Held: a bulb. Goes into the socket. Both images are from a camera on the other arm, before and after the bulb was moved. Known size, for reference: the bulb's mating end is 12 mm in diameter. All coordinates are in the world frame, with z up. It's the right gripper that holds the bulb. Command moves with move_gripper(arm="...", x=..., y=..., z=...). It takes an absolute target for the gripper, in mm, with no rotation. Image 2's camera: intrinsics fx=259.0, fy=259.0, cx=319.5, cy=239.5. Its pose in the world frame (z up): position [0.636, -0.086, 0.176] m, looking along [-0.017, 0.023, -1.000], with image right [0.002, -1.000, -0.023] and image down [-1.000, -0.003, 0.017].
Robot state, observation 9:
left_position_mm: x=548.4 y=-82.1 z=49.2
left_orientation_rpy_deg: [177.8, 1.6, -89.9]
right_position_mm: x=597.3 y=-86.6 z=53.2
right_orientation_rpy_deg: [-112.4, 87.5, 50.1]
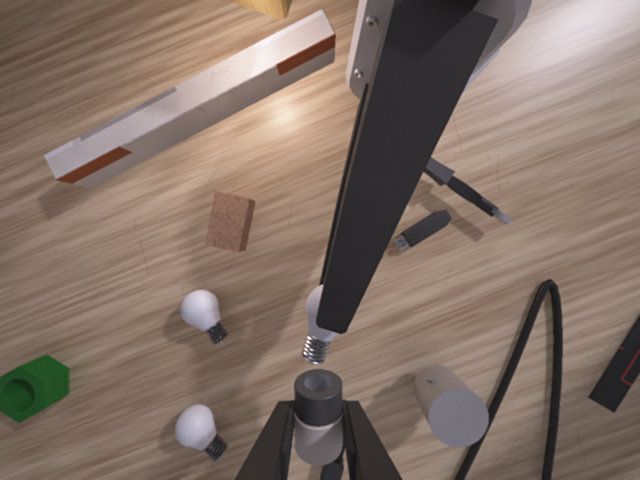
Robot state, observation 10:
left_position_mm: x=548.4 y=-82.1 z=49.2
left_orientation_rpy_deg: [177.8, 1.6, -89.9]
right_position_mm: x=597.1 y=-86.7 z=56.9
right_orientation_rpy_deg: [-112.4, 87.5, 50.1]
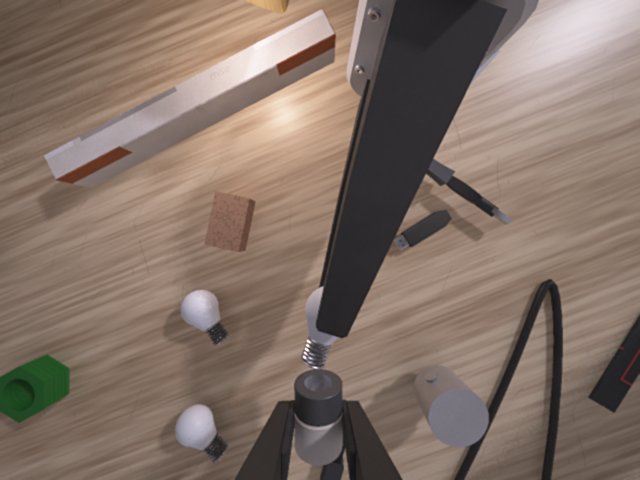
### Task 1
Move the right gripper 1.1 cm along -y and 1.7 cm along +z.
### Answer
move_gripper(arm="right", x=597.1, y=-97.7, z=73.9)
